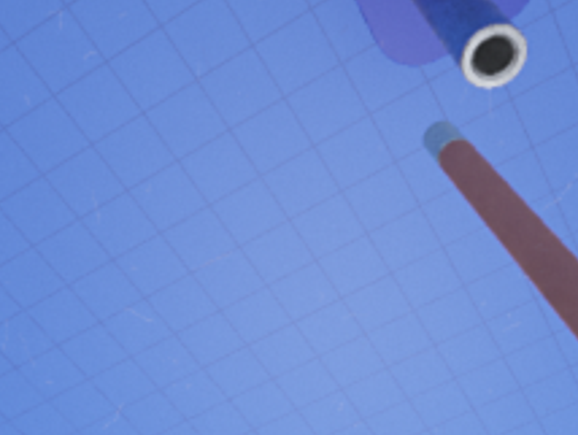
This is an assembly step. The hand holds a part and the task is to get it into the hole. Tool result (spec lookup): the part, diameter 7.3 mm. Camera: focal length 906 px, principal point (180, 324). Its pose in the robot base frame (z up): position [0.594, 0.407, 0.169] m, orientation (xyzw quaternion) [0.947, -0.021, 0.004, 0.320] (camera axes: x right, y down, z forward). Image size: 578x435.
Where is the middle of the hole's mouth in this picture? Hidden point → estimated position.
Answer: (494, 57)
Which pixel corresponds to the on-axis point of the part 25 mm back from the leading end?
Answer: (482, 186)
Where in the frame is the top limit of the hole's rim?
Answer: (499, 37)
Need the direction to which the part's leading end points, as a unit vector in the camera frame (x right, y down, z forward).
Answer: [-0.07, -0.54, 0.84]
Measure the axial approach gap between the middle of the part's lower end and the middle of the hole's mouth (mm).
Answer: 4.5
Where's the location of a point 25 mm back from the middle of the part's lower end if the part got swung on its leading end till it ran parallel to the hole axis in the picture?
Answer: (473, 197)
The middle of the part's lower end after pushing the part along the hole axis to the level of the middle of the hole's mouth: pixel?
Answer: (433, 126)
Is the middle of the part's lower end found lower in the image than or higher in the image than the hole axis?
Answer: Lower
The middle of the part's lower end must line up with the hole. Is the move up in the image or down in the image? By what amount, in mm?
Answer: 14.4 mm up
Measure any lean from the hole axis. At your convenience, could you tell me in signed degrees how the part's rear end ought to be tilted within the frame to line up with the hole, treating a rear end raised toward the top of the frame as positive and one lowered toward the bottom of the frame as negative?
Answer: -5°
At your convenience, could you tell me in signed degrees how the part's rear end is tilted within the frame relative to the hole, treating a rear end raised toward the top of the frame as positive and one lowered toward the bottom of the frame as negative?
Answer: +5°
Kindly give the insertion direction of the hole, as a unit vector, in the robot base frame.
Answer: [0.00, 0.00, -1.00]
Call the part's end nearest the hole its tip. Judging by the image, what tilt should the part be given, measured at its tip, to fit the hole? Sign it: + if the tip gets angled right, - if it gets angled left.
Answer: 3°
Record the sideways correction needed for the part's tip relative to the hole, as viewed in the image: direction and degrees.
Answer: Right, 3°
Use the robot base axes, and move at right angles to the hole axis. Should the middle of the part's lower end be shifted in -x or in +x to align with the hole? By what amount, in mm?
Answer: 10.3 mm +x
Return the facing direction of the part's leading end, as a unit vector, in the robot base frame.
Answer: [-0.05, -0.08, -1.00]
